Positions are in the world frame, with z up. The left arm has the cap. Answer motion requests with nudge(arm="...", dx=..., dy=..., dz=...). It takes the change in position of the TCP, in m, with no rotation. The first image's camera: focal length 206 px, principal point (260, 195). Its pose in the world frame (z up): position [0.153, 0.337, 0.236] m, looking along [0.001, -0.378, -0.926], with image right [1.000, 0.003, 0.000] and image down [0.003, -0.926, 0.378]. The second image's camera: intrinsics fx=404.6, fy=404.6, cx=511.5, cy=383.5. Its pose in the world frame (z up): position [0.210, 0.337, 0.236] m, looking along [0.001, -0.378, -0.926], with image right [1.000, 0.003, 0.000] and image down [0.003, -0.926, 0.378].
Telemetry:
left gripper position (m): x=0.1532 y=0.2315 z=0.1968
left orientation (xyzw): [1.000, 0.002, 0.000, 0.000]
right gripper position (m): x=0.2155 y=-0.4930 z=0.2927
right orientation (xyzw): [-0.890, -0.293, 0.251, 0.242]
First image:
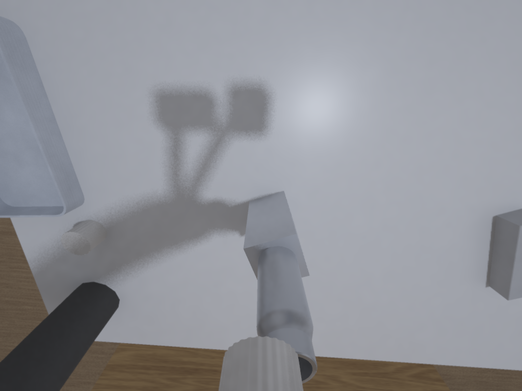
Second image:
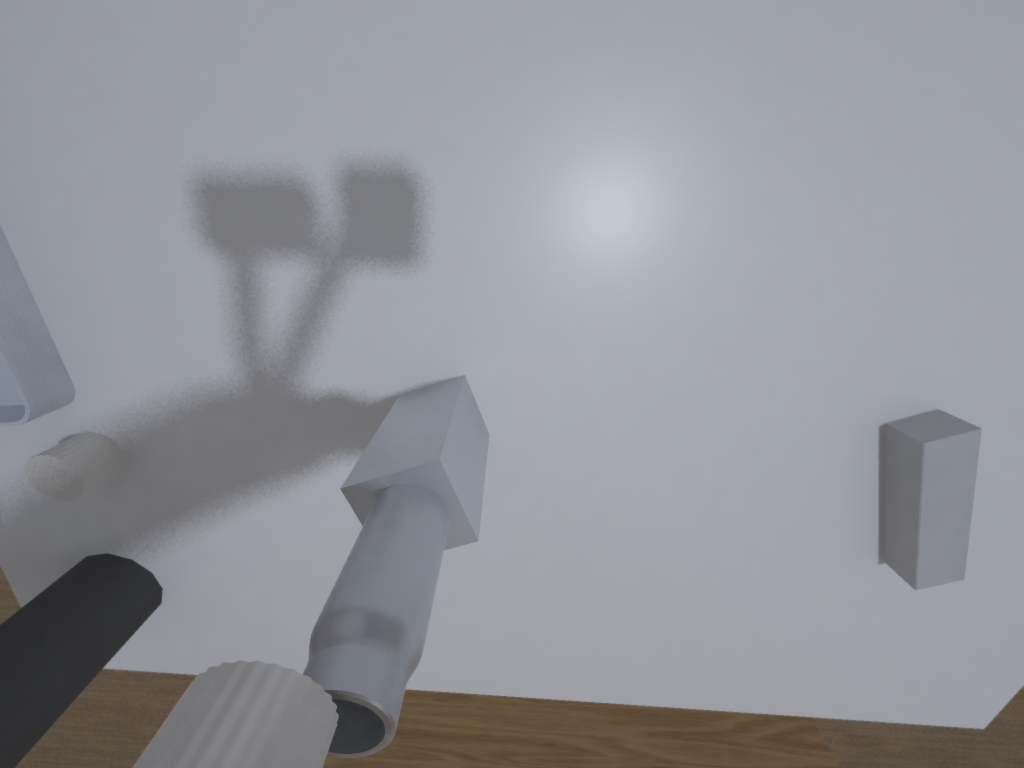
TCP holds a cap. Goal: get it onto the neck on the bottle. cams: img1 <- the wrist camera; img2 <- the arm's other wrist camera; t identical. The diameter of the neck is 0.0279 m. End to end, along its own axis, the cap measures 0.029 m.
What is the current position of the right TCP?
x=0.2155 y=-0.4930 z=0.2927
